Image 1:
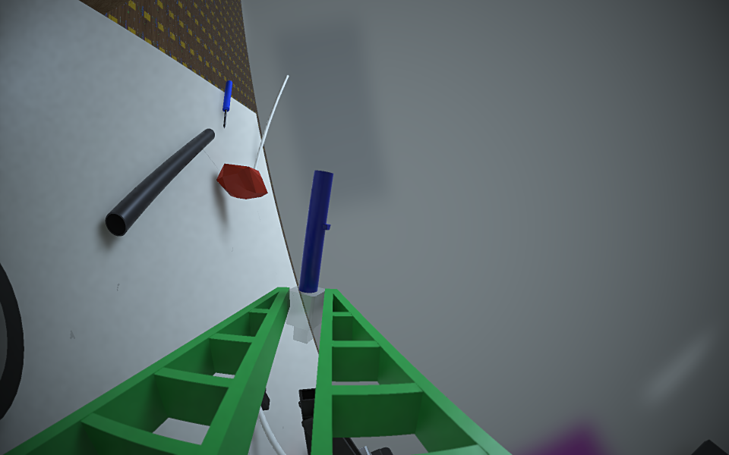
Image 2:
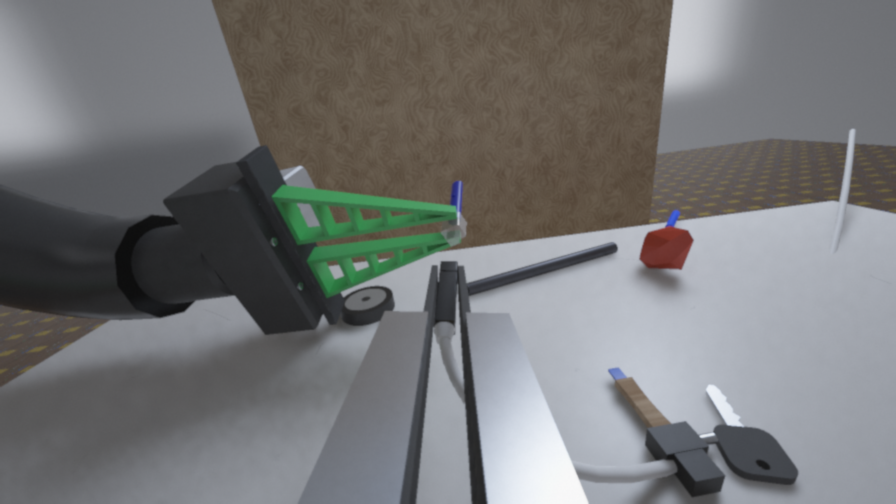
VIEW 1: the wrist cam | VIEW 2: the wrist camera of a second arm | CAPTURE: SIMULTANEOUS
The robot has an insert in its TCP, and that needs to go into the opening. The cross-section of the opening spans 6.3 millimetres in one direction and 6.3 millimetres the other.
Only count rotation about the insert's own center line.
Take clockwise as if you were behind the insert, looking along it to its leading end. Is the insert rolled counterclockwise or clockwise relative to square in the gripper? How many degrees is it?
clockwise, 21 degrees
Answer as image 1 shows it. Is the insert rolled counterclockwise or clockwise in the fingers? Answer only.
clockwise
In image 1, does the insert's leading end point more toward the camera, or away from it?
away
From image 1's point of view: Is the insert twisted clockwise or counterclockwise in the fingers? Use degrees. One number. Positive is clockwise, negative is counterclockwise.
21
